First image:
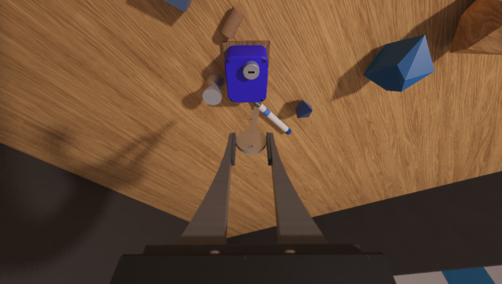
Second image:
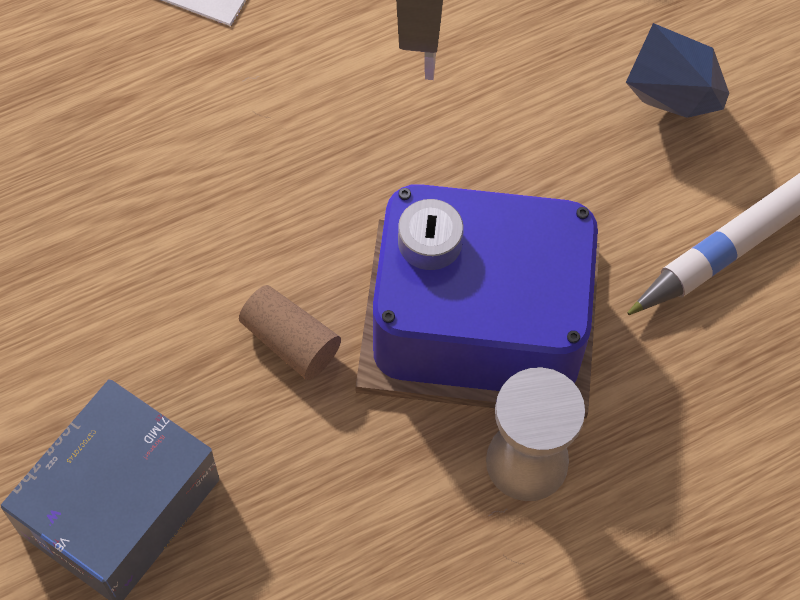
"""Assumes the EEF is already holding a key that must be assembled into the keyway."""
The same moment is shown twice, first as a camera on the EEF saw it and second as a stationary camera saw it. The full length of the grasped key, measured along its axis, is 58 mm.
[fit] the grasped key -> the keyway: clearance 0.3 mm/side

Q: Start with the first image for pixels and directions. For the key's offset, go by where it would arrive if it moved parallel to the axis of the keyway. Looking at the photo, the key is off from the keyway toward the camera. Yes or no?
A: Yes

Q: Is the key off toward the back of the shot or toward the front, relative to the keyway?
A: Toward the front

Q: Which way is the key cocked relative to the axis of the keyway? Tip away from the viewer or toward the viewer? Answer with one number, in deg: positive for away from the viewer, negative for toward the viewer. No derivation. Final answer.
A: 1

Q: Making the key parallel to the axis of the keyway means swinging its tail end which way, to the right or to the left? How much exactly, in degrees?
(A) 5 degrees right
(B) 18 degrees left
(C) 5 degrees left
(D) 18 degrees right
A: A

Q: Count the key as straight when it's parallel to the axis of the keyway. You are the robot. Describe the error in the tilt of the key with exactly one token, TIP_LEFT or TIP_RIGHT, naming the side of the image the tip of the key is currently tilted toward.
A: TIP_RIGHT
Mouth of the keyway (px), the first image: (251, 72)
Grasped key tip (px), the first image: (255, 107)
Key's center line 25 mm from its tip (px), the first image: (253, 124)
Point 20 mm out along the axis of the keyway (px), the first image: (251, 80)
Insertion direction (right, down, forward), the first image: [-0.01, -0.73, 0.68]
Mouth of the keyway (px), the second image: (431, 226)
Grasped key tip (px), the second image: (429, 76)
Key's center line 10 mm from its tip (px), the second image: (430, 57)
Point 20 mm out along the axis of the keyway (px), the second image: (433, 194)
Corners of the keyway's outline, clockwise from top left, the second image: (427, 214), (437, 215), (434, 238), (425, 237)
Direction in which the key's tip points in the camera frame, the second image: [0.00, 0.35, 0.94]
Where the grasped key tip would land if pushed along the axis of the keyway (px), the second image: (422, 216)
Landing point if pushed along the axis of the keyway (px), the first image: (254, 69)

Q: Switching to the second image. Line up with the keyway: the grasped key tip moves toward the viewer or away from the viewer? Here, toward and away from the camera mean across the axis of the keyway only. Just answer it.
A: Toward

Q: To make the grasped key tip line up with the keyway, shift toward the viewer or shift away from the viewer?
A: Toward
